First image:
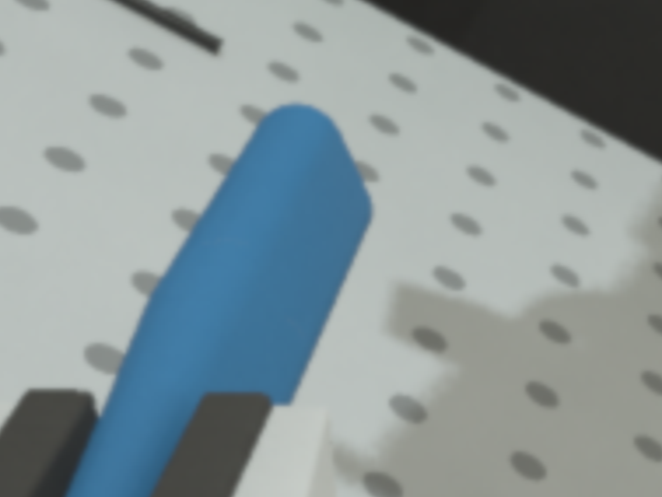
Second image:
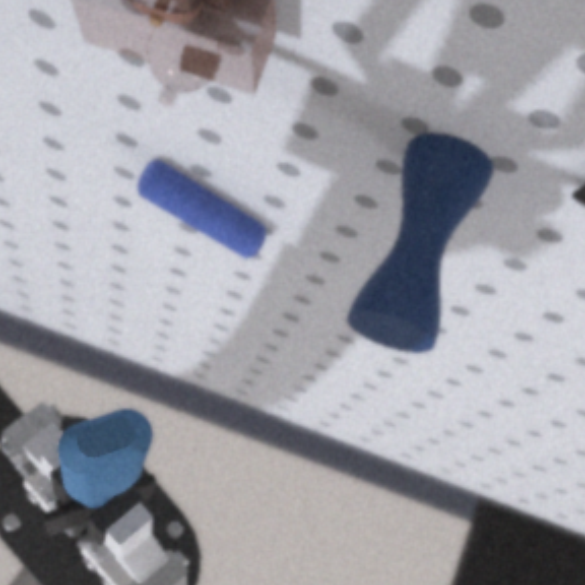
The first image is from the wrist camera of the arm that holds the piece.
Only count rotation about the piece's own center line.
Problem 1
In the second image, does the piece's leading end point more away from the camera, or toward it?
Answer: Toward
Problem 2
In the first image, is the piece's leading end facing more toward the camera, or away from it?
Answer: Away
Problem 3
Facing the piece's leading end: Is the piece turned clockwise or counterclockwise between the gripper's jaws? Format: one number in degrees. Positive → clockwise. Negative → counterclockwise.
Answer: 20
